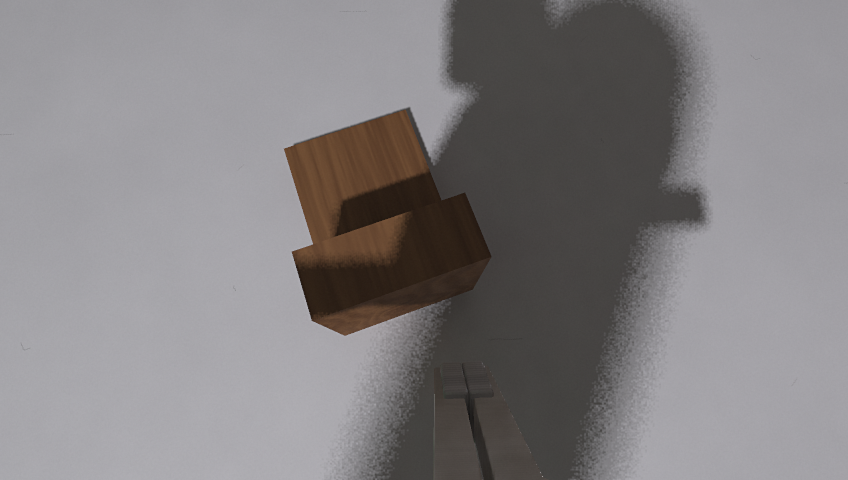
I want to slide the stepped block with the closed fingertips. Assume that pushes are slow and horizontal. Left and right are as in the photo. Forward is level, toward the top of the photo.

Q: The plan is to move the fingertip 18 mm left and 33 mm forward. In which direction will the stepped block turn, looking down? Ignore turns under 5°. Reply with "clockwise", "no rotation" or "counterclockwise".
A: no rotation
